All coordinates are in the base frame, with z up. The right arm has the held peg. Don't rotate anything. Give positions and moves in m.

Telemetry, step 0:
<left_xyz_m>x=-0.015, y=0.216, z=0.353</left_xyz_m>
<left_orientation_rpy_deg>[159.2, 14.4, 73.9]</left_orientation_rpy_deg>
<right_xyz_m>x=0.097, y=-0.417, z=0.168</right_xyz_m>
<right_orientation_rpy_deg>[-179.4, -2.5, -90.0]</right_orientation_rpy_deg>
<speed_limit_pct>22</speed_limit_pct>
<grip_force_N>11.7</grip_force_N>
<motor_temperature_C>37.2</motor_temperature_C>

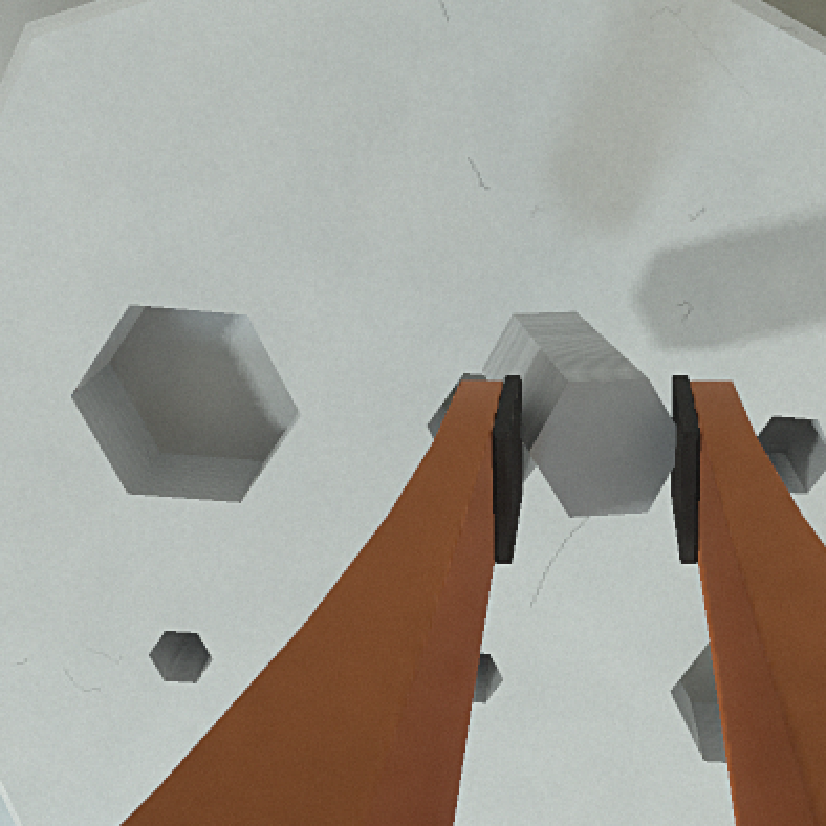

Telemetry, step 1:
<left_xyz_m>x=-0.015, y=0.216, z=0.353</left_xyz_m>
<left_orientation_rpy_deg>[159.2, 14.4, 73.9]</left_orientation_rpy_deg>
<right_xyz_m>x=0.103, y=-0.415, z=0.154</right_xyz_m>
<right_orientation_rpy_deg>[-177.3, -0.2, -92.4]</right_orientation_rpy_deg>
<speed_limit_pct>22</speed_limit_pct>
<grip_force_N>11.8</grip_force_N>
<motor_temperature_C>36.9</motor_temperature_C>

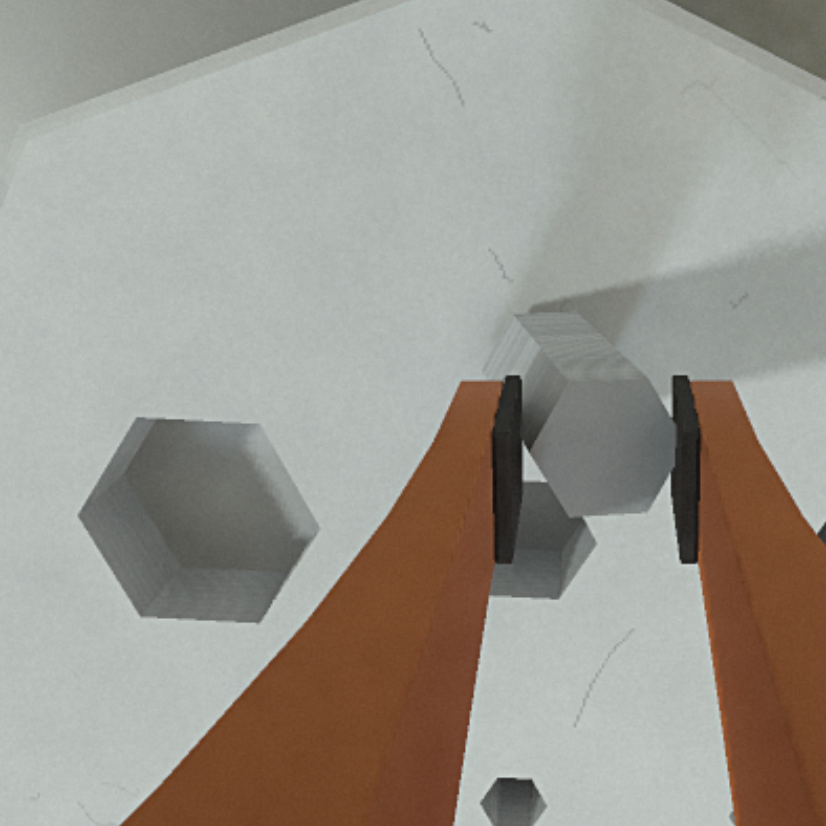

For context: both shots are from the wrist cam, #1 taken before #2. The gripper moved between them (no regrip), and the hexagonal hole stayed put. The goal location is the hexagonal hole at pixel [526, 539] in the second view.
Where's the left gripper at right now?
x=-0.015, y=0.216, z=0.353

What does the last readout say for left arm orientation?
[159.2, 14.4, 73.9]

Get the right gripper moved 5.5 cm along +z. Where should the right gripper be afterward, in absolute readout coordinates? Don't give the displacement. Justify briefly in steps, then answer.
Now at x=0.103, y=-0.415, z=0.154
Move by x=0.000, y=0.000, z=0.055
x: 0.103 + 0.000 = 0.103
y: -0.415 + 0.000 = -0.415
z: 0.154 + 0.055 = 0.209
Final answer: x=0.103, y=-0.415, z=0.209

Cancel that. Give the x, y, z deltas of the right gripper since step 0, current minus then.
x=0.006, y=0.002, z=-0.014
